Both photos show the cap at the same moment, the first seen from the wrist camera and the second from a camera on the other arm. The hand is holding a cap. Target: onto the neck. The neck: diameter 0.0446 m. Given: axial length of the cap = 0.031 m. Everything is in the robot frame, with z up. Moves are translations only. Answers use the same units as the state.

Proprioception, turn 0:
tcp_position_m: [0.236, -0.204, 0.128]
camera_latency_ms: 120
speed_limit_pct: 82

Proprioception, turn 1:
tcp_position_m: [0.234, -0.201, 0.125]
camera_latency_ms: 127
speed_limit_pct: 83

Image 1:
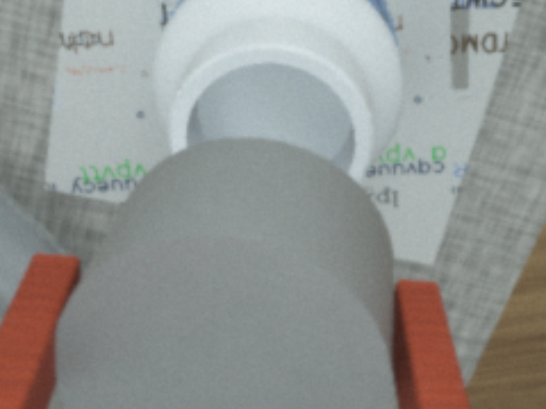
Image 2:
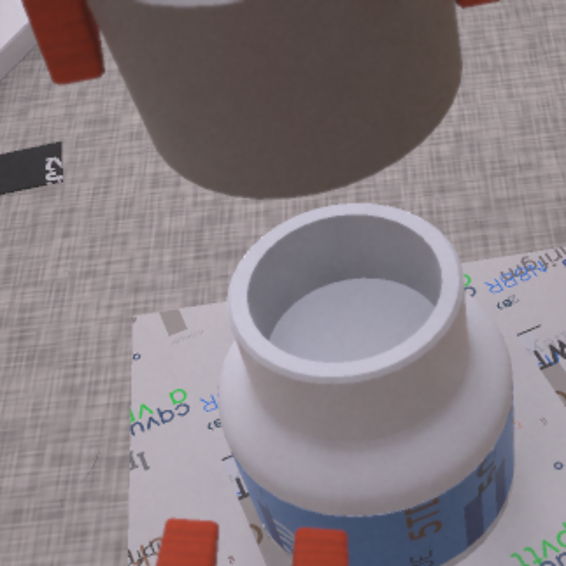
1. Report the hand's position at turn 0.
[0.236, -0.204, 0.128]

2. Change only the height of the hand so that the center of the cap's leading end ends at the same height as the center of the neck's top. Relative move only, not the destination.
[0.000, 0.000, -0.046]
